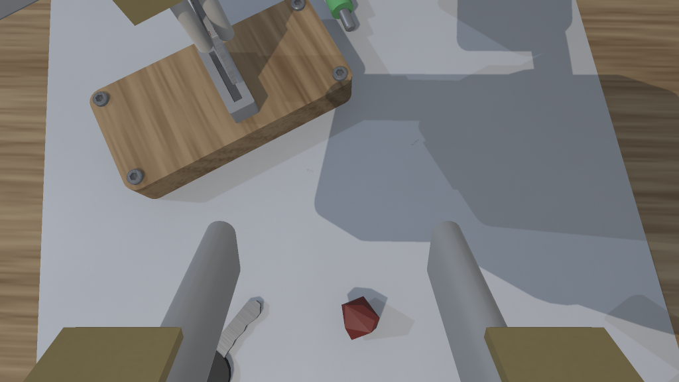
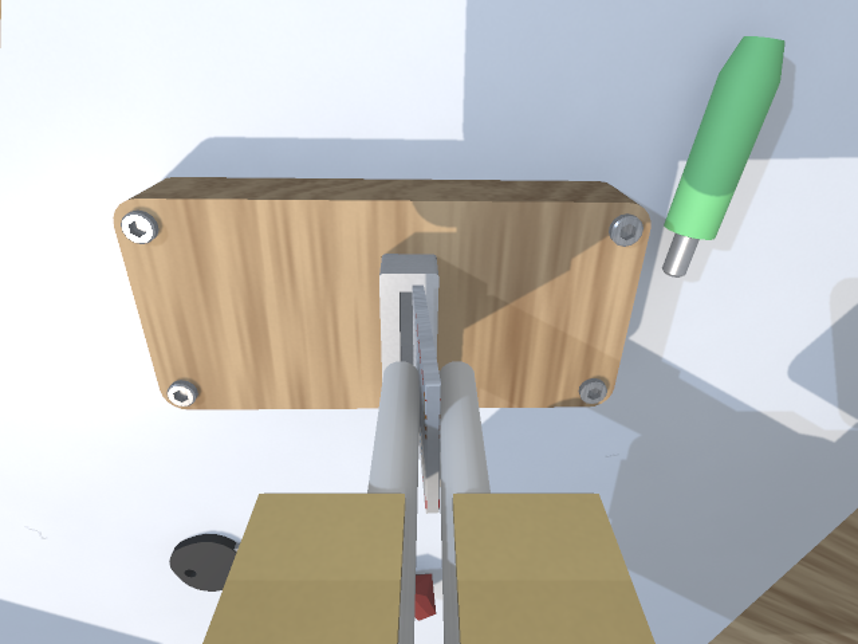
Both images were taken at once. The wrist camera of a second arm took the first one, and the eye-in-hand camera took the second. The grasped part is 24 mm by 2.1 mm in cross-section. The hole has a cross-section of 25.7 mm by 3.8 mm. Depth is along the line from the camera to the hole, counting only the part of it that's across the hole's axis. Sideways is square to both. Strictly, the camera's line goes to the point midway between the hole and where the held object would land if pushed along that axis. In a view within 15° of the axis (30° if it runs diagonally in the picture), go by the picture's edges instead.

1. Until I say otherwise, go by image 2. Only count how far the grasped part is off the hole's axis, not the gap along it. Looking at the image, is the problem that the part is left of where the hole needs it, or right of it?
It's right of it.

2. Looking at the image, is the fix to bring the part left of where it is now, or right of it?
The fix is to bring it left.

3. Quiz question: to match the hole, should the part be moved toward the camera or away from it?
Away from it

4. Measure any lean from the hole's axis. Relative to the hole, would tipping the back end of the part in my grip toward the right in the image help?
No

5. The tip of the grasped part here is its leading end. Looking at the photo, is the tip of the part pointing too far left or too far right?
It's pointing too far left.

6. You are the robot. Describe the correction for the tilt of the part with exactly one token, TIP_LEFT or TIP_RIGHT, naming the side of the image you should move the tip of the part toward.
TIP_RIGHT
